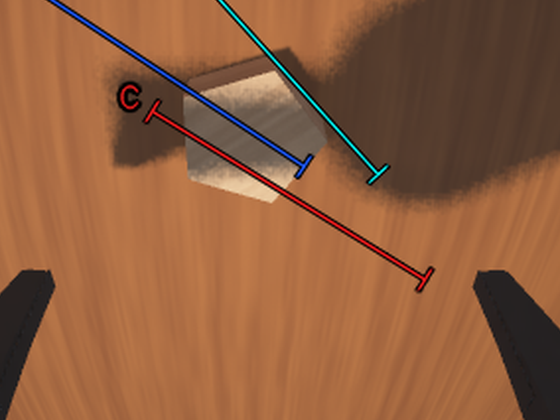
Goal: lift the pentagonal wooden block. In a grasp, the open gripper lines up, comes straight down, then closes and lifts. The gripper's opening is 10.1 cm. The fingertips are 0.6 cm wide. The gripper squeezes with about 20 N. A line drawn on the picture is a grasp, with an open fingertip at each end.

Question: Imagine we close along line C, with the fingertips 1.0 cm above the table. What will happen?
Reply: A finger catches its edge, and pushes it aside.
